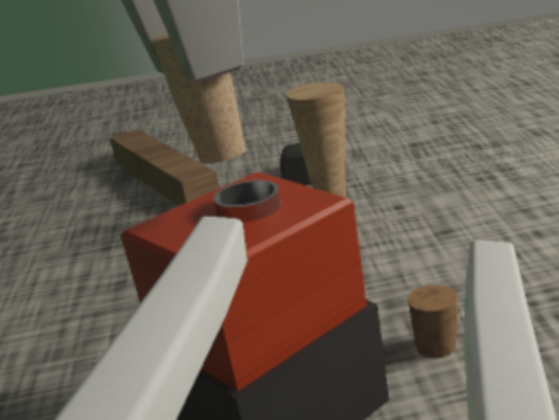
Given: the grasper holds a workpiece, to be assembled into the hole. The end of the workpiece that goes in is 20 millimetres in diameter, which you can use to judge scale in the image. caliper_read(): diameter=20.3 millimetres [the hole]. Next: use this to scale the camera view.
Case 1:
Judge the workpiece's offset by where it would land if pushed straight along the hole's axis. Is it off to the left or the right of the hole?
left
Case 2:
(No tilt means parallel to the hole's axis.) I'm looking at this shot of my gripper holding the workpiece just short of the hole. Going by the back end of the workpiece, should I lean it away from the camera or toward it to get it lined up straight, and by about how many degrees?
Toward the camera, 5°
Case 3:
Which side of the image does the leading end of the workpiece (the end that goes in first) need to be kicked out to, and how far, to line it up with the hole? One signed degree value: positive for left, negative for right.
5°
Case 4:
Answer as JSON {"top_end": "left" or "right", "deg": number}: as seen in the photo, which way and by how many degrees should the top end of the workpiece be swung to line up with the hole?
{"top_end": "right", "deg": 5}
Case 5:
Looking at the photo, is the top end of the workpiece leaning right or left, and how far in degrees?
Left, 5°
